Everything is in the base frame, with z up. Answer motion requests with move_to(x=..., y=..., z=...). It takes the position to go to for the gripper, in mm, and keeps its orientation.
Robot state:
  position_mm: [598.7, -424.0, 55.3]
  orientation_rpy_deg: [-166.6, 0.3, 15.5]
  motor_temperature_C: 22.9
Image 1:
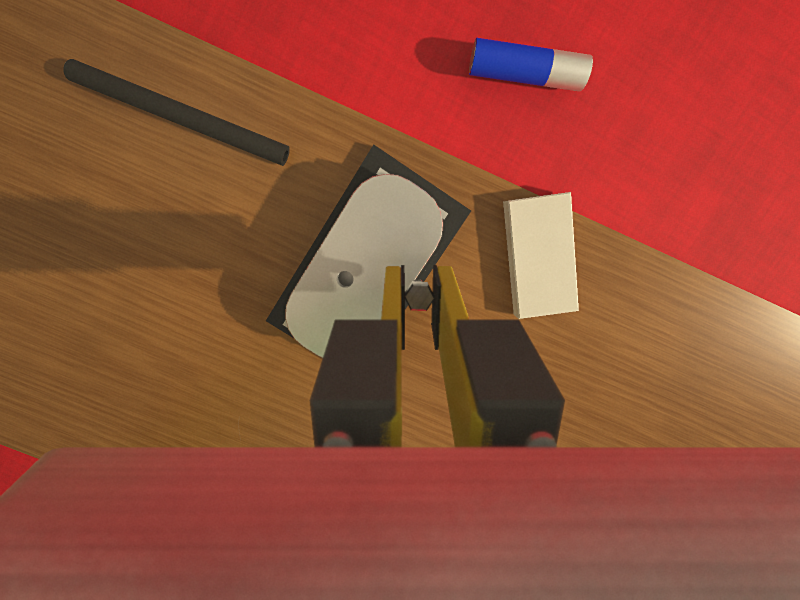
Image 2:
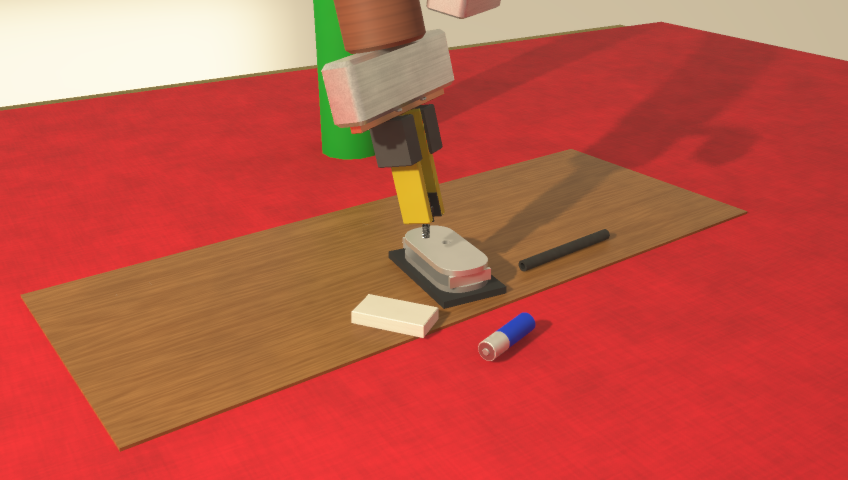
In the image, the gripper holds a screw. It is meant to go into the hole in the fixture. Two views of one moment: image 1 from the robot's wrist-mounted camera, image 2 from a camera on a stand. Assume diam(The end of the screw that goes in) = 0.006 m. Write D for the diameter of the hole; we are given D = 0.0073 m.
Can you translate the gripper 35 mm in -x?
move_to(x=563.7, y=-424.0, z=55.3)
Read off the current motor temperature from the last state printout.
22.9 C
